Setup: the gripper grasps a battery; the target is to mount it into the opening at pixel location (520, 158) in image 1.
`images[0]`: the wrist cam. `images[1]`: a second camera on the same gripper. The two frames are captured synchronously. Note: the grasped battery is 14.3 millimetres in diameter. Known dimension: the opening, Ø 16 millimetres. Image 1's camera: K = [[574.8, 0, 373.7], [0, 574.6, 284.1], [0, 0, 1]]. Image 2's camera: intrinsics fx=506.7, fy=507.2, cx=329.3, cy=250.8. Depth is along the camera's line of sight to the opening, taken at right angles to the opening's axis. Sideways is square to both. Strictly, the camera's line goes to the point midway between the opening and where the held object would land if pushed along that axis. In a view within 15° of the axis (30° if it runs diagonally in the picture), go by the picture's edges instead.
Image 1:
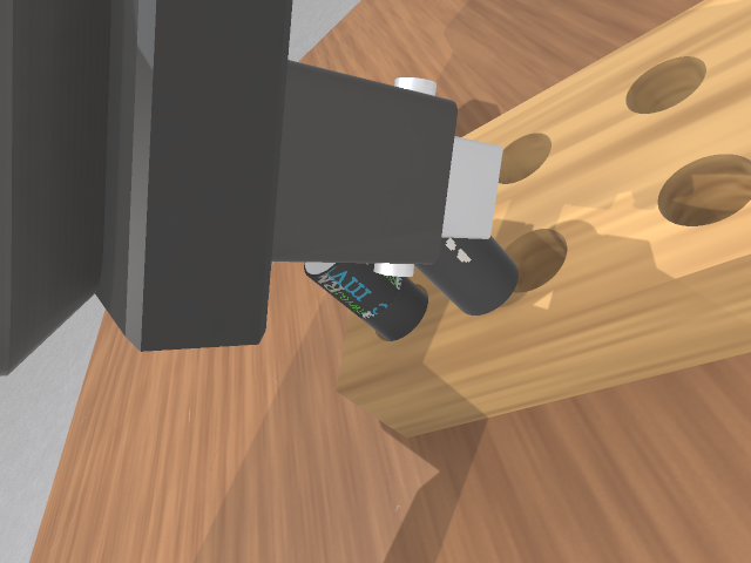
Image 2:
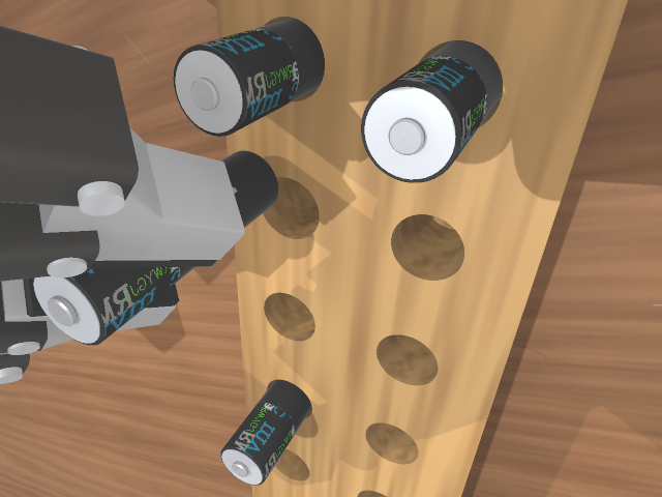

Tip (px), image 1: (487, 286)
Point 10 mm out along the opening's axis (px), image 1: (499, 129)
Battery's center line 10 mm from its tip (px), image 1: (459, 257)
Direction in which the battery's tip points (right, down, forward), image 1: [0.63, 0.55, 0.55]
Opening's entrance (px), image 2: (426, 248)
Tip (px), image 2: (251, 180)
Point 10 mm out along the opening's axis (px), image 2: (411, 273)
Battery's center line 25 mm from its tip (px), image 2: (177, 231)
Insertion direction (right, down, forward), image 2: [0.44, -0.49, 0.76]
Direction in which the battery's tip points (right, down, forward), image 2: [0.44, -0.49, 0.76]
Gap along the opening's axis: 4.6 mm
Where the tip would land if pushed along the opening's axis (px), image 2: (262, 173)
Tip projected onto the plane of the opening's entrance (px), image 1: (498, 298)
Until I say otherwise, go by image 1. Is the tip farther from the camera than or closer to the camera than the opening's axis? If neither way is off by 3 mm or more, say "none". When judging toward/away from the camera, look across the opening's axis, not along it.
Closer
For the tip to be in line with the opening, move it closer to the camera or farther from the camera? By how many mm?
34.2 mm farther
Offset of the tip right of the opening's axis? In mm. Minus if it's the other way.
-22.8
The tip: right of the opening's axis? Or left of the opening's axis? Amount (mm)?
22.8 mm left
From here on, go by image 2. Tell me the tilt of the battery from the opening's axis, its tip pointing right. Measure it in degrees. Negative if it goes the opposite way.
0
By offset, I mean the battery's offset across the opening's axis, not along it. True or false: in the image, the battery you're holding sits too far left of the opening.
True
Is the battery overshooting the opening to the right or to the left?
left
